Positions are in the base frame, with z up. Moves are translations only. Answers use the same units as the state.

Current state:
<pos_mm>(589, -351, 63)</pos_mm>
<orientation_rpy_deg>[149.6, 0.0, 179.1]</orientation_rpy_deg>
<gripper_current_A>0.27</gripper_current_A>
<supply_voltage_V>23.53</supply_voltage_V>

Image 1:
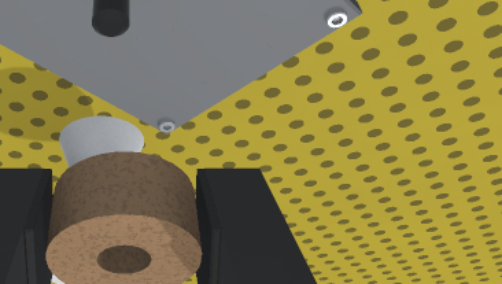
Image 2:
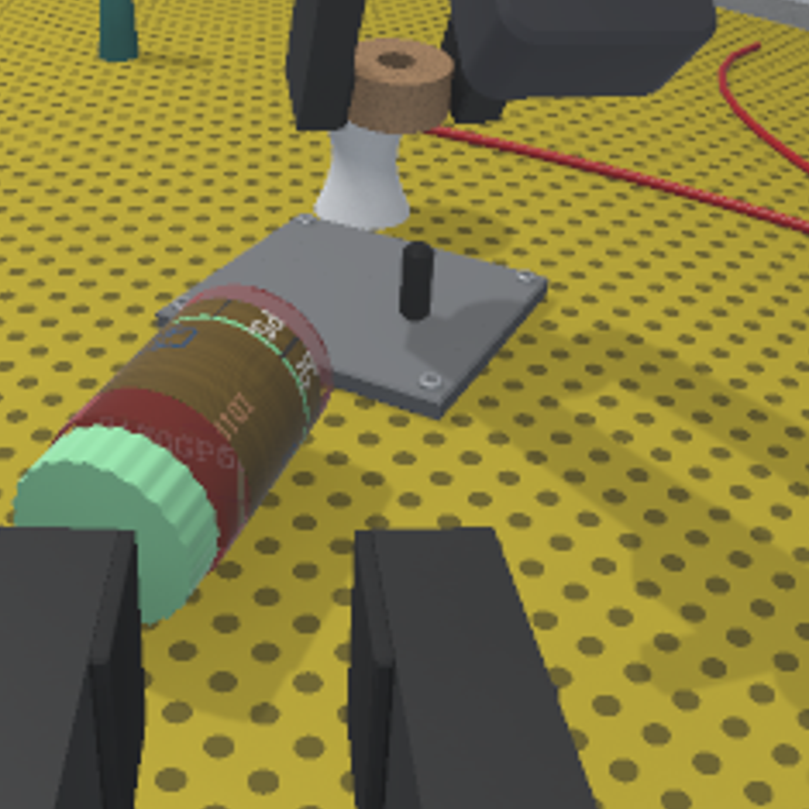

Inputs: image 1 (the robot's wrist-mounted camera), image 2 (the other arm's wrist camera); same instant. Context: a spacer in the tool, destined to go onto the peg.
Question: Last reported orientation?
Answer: [149.6, 0.0, 179.1]
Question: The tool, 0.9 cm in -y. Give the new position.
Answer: (589, -360, 63)
